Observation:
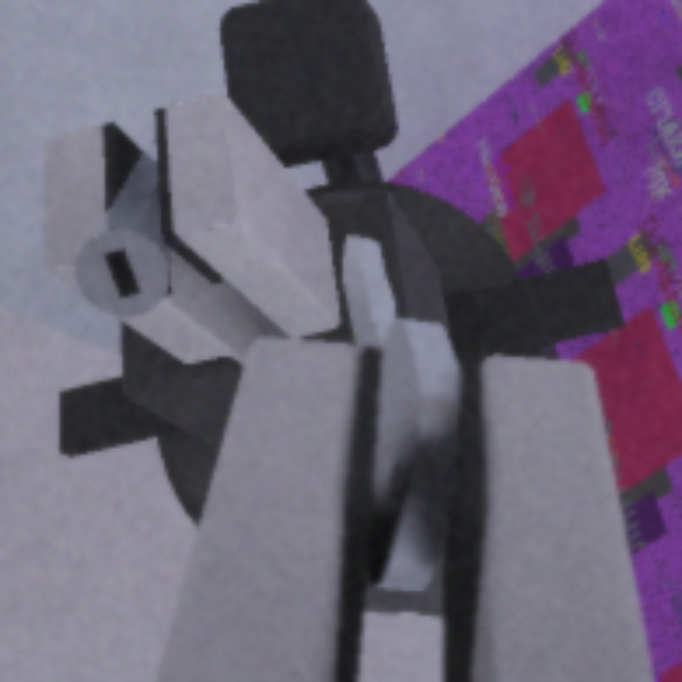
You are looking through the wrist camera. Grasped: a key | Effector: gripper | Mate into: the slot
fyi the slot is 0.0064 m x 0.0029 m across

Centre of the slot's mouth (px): [122, 273]
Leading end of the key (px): [356, 243]
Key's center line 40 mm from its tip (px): [406, 446]
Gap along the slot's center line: 9.3 mm
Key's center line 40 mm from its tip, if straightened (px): [322, 469]
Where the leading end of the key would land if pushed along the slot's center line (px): [362, 207]
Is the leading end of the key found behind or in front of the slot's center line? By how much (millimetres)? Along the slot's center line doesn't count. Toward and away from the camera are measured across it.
In front, 19.0 mm
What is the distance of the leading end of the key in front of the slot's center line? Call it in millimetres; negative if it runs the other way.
19.0
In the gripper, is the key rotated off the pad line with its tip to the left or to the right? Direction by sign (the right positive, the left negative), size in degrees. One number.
-10
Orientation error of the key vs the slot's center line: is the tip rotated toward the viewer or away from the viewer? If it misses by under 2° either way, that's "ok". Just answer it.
Away
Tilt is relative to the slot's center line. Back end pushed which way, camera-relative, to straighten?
Away from the camera.
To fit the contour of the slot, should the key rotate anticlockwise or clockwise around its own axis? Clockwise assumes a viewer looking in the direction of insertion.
Anticlockwise
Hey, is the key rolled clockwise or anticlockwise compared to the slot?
Clockwise
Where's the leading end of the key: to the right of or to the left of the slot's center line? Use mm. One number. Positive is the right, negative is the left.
25.4
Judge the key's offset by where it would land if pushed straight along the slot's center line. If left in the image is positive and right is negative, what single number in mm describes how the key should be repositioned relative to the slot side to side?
+25.4 mm
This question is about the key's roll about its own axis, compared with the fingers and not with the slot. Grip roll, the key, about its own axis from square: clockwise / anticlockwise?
Clockwise
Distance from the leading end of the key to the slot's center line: 31.8 mm
